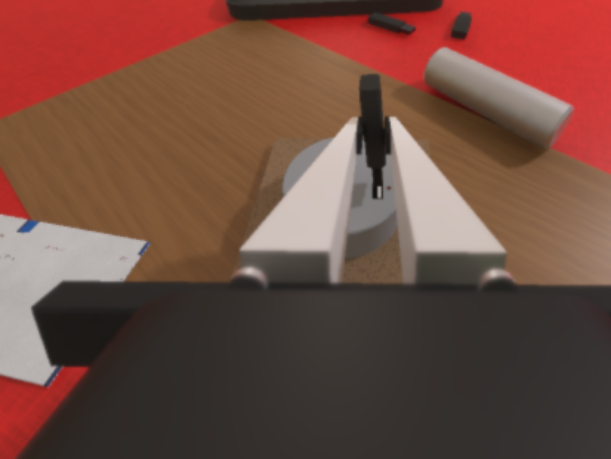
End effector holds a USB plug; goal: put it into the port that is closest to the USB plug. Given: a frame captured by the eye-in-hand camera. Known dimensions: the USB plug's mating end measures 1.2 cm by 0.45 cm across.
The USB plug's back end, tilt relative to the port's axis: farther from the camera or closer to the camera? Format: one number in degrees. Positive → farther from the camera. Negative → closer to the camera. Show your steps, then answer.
If it were straight, the USB plug would be seen about 38° from end-on
It's seen about 49° from end-on
Its back end leans 49 - 38 = 11° farther from the camera, so its lower end points closer to the camera
Answer: 11
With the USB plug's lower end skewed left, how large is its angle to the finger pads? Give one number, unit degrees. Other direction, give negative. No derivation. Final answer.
-5
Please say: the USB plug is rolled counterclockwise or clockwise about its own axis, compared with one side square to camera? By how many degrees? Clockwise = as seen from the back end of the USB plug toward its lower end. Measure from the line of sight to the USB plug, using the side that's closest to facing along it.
Clockwise, 3°
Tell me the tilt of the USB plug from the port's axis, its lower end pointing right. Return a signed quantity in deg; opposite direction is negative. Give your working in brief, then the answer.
Lower end at [378, 178]
30 mm back along its center line: [373, 123]
If it were straight, that would be at [379, 132]
The difference has a component of 6.2 px left
At about 2.41 px/mm, that's 6.2 / 2.41 = 2.6 mm
Its back end leans asin(2.6 / 30) = 5° that way, so its lower end points right
Answer: 5
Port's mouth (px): [377, 188]
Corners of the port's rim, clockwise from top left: [372, 177], [383, 177], [383, 199], [372, 199]
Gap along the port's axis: 7.5 mm
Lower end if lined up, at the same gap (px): [377, 178]
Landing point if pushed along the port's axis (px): [378, 188]
